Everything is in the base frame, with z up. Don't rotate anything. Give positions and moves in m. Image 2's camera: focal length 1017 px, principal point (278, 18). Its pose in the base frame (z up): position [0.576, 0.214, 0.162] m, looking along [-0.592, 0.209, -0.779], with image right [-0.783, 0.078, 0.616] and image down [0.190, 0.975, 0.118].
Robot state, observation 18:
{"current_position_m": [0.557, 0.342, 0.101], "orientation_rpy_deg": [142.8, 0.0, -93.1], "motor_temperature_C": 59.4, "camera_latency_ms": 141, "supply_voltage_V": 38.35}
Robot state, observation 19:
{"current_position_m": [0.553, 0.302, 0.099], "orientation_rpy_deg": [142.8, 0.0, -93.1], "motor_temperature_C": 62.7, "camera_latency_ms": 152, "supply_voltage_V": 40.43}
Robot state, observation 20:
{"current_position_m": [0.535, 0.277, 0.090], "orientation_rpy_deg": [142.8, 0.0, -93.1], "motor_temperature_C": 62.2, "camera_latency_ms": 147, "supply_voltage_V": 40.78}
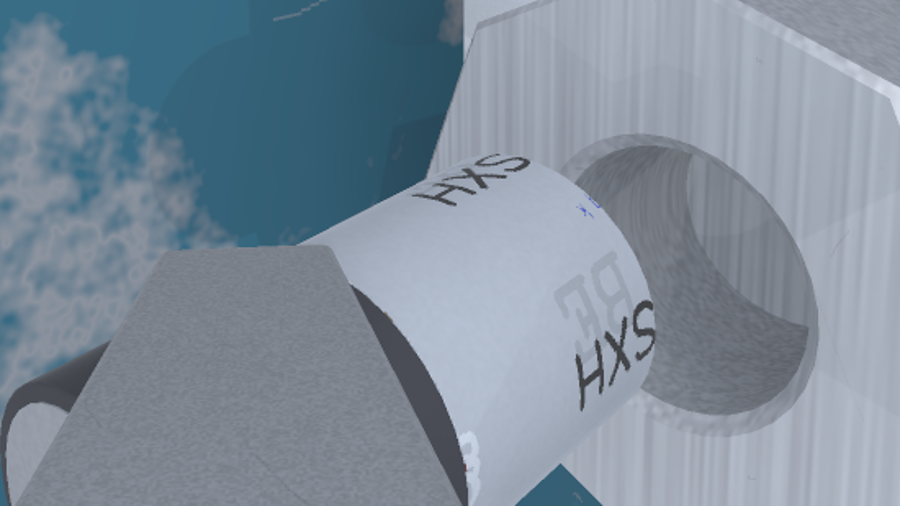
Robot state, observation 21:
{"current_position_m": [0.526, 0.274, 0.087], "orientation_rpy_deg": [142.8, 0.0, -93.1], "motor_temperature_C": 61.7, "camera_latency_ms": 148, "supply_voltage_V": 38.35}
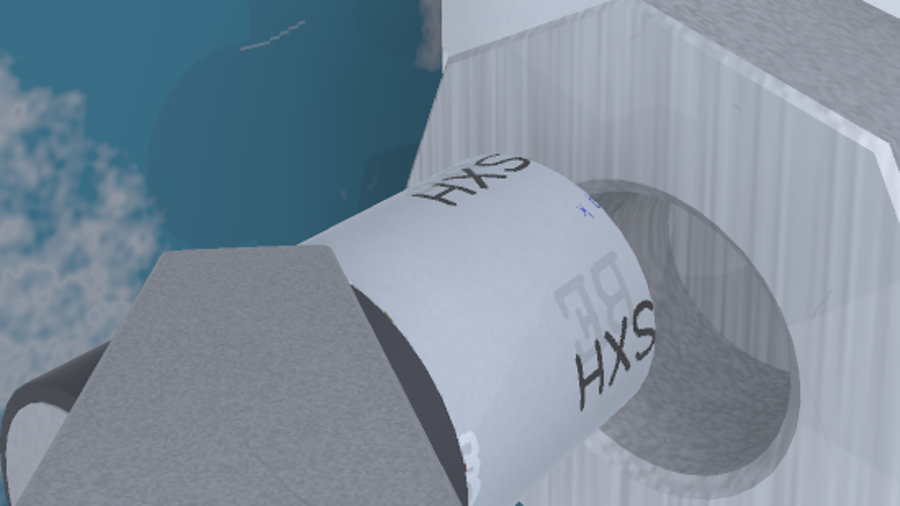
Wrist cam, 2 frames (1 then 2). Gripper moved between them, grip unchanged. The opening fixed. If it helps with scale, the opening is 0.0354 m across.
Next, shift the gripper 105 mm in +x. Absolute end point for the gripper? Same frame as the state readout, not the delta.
[0.631, 0.274, 0.087]

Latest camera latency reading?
148 ms
